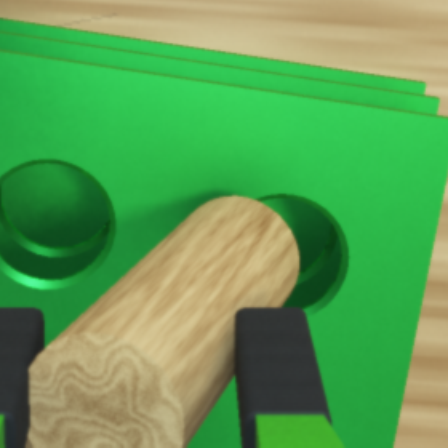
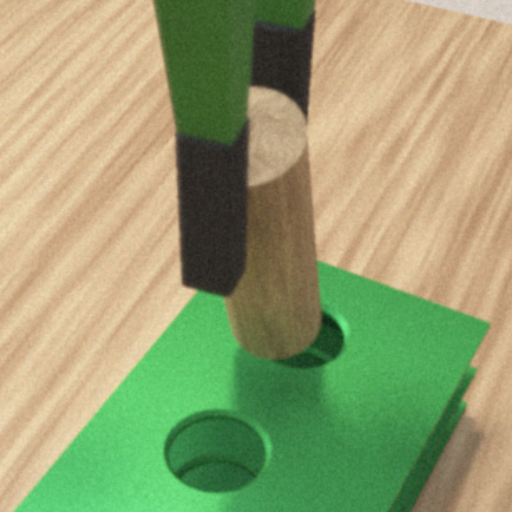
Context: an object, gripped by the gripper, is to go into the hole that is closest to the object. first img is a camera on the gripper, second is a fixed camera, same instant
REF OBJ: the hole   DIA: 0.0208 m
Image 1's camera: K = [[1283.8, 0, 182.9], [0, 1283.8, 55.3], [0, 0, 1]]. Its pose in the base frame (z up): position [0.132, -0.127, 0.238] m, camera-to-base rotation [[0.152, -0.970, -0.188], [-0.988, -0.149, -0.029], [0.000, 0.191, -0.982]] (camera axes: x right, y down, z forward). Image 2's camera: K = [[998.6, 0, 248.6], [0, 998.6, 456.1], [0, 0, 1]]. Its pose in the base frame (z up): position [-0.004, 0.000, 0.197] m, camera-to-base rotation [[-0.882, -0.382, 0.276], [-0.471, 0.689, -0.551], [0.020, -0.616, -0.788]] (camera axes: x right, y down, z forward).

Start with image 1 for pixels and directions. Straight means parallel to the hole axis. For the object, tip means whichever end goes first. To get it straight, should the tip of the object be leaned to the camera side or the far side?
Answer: Lean it 5° to the camera side.
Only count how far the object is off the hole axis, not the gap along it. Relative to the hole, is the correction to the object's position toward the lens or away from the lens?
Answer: Away from the lens
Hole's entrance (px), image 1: (281, 258)
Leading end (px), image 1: (237, 257)
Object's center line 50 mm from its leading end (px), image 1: (132, 379)
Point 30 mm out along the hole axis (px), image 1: (296, 329)
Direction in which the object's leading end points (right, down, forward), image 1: [0.30, -0.16, 0.94]
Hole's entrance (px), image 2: (300, 332)
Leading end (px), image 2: (275, 318)
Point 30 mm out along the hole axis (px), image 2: (309, 231)
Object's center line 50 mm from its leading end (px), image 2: (252, 176)
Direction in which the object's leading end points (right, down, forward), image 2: [0.11, 0.37, 0.92]
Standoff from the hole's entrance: 10 mm
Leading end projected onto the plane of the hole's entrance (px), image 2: (273, 351)
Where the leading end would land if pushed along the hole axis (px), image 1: (235, 236)
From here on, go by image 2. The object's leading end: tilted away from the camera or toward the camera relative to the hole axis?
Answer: Away
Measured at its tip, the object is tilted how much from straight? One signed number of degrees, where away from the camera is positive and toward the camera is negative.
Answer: +17°
